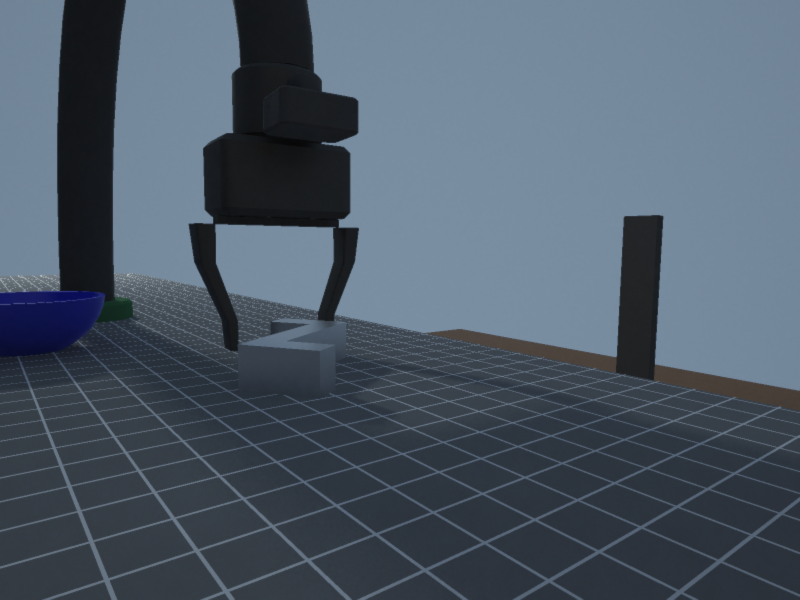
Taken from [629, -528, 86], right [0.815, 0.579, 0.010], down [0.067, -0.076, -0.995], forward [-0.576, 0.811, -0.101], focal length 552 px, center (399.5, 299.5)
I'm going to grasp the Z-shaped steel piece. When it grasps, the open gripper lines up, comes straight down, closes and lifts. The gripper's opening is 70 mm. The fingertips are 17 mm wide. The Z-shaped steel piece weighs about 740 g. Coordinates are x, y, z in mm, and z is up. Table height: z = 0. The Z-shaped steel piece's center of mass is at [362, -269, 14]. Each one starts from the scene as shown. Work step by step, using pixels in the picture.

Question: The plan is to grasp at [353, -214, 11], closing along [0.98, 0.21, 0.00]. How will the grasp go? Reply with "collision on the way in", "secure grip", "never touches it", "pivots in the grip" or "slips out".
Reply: Open fingertips: [304, 338] and [384, 346]
Their height above the table: 11 mm
Way in: a finger hits the Z-shaped steel piece at [292, 320].
Answer: collision on the way in

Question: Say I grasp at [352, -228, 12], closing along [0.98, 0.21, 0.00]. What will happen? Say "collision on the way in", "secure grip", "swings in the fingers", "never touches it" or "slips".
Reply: Open fingertips: [289, 339] and [371, 347]
Their height above the table: 12 mm
Way in: a finger hits the Z-shaped steel piece at [294, 319].
Answer: collision on the way in
